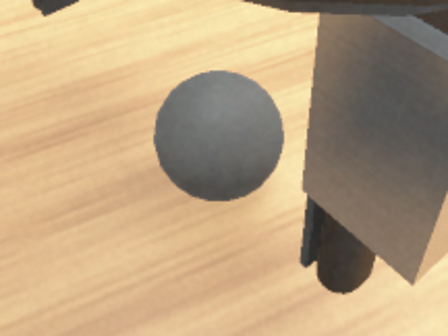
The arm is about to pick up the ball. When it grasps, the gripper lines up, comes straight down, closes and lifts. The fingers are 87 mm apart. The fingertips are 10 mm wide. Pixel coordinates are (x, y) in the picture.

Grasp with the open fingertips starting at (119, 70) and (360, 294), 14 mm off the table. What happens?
It's held firmly, and lifts cleanly.
